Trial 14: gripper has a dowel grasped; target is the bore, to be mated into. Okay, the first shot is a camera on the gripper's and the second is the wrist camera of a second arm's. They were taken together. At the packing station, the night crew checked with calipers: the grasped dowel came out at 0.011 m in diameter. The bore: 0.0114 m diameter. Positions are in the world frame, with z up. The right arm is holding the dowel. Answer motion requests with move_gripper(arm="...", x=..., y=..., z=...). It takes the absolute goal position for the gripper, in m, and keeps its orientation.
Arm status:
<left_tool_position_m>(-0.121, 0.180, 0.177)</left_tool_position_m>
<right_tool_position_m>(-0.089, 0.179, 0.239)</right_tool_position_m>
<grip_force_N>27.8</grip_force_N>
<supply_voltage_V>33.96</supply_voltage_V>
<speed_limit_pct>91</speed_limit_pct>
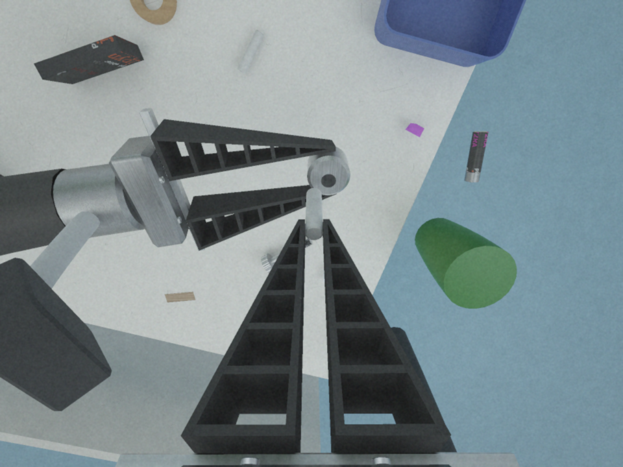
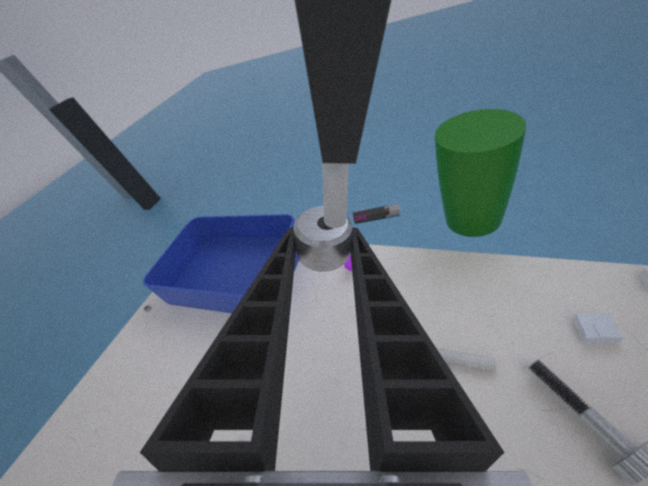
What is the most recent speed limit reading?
91%
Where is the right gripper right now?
(-0.089, 0.179, 0.239)
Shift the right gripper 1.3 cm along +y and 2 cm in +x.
move_gripper(arm="right", x=-0.069, y=0.192, z=0.239)
